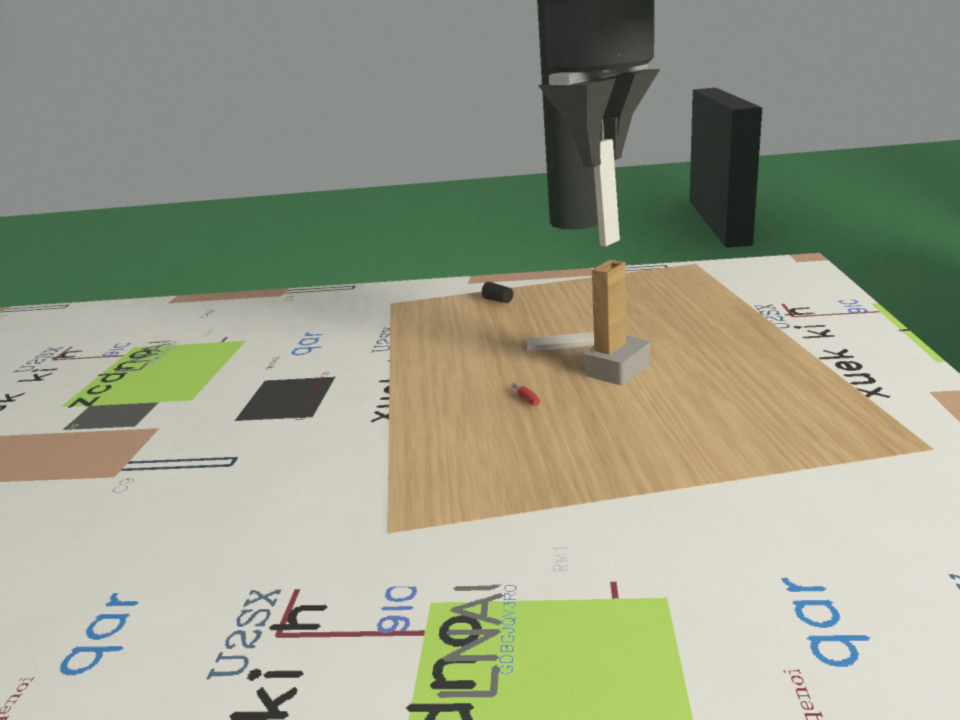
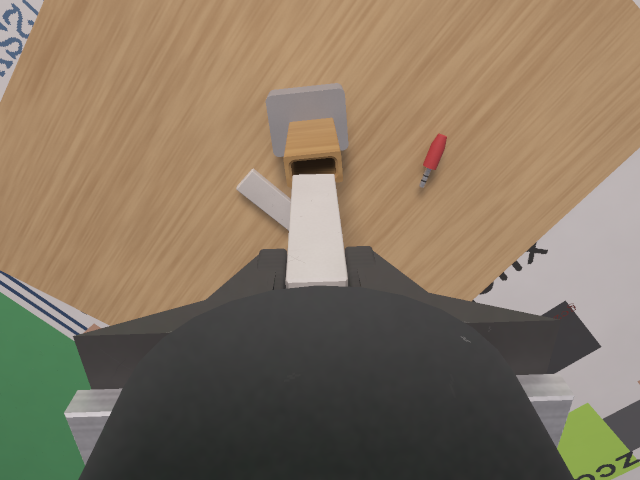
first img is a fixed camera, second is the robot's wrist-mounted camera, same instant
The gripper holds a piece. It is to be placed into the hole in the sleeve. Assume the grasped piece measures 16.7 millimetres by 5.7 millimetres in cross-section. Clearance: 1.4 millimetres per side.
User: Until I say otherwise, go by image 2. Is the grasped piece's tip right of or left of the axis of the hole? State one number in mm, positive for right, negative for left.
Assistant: 0
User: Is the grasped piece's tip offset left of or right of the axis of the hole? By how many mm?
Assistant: 0 mm
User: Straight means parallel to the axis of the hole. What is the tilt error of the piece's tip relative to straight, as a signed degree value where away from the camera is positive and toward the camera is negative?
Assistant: -4°
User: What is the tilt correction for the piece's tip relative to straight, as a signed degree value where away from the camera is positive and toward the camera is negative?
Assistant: +4°
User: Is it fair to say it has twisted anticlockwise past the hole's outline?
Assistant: No
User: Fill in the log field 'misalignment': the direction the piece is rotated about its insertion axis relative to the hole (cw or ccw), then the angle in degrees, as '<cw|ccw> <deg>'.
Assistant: cw 4
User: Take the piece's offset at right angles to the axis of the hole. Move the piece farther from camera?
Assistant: Yes
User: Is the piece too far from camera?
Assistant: No
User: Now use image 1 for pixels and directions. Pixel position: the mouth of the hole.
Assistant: x=608, y=265
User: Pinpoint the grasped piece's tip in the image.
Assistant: x=609, y=243
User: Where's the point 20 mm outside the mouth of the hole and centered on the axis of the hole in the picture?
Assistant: x=608, y=239
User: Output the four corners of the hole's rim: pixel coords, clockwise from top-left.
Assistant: x=596, y=269, x=610, y=261, x=620, y=262, x=606, y=270
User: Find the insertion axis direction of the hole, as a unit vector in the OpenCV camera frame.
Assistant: [0.09, 0.90, 0.43]
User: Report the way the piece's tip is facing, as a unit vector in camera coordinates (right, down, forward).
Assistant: [0.14, 0.91, 0.39]
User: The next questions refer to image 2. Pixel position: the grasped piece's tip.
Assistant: x=313, y=180
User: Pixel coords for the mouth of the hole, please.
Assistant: x=313, y=169
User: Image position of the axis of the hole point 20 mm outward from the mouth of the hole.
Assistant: x=314, y=186
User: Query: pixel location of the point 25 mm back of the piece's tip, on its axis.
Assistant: x=314, y=208
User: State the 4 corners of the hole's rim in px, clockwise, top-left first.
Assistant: x=290, y=162, x=334, y=158, x=336, y=176, x=292, y=181
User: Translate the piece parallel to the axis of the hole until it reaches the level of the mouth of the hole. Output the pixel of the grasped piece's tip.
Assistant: x=313, y=166
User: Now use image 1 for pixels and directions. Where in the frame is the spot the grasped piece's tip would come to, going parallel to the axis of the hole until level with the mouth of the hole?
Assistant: x=610, y=266
